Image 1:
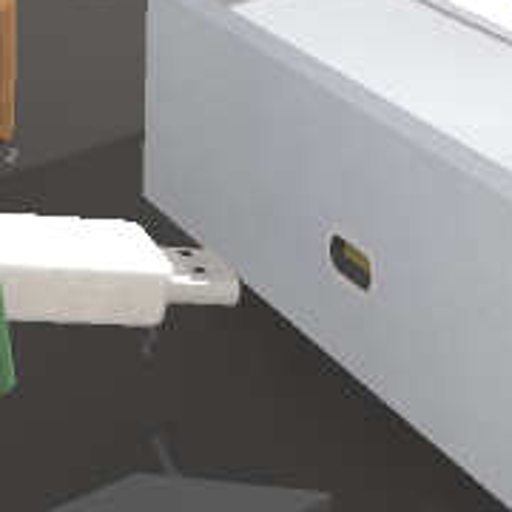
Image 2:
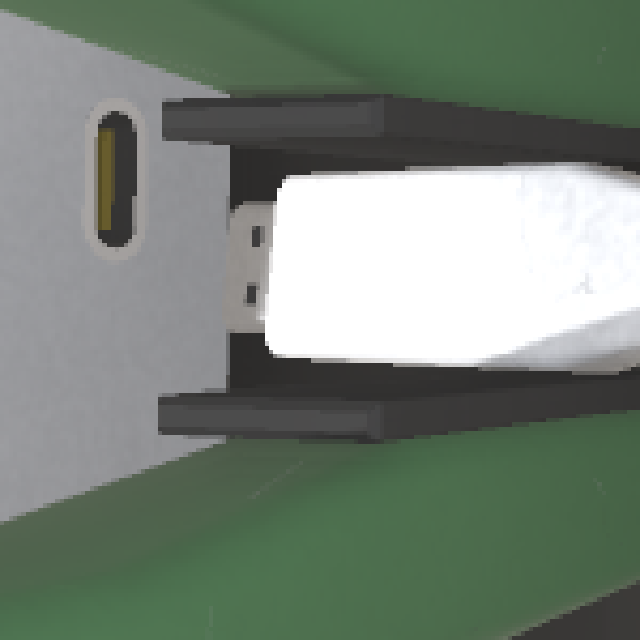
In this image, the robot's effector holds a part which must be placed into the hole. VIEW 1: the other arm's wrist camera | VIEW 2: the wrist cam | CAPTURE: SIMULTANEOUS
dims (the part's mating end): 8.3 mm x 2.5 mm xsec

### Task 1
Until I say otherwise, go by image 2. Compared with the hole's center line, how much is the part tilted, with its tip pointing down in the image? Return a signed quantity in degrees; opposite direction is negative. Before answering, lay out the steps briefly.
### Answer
Tip at (240, 267)
30 mm back along its center line: (556, 268)
If it were straight, that would be at (618, 269)
The difference has a component of 2.9 px up in the image
At about 17.86 px/mm, that's 2.9 / 17.86 = 0.2 mm
Its back end leans asin(0.2 / 30) = 0° that way
Answer: 0

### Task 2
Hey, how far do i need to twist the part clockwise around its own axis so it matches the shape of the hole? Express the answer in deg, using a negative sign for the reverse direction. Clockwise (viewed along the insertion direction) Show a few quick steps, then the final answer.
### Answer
Across its tip, its midline runs from (234, 331) to (246, 204)
Matched to the hole, that would run from (240, 331) to (241, 203)
So it's rolled about 5° clockwise
Answer: -5

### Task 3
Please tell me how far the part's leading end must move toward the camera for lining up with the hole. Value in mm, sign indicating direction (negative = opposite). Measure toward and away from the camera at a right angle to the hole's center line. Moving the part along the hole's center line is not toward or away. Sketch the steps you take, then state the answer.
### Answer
Image 2: tip at (240, 267), hole at (116, 179)
Image 1: tip at (225, 277), hole at (350, 262)
Let g be the gap along the axis, d the offset away from image 2's camera, and s the offset downward in image 2
s ≈ 5.8 mm
In image 2 it looks 7.3 mm out along the axis: 0.65 g + 0.76 d - 0.02 s = 7.3
In image 1 it looks 10.9 mm out along the axis: 0.92 g + 0.12 d + 0.37 s = 10.9
Solving: g = 9.3 mm, d = 1.8 mm
Answer: 1.8

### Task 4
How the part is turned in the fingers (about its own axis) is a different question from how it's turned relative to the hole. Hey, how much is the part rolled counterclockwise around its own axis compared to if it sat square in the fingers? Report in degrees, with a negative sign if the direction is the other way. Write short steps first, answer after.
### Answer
Across its tip, its midline runs from (234, 331) to (246, 204)
Square in the fingers, that would run from (240, 331) to (241, 203)
So it's rolled about 5° clockwise
Answer: -5

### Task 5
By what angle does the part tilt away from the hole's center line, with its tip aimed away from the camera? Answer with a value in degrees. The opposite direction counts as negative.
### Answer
10

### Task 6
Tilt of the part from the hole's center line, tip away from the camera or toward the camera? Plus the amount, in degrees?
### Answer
away, 10°
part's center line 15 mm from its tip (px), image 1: (58, 268)
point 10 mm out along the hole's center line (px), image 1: (241, 275)
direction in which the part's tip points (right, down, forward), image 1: [0.86, 0.14, 0.49]
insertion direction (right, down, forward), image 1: [0.88, -0.03, 0.47]
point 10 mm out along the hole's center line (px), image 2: (225, 177)
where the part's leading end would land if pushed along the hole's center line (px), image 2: (139, 267)
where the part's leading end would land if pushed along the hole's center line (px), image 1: (324, 265)

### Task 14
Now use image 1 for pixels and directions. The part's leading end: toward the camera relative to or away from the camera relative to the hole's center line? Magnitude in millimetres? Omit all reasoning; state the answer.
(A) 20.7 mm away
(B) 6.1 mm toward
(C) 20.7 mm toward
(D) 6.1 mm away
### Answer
D

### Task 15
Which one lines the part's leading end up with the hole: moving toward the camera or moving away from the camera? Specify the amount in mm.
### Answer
toward, 6.1 mm
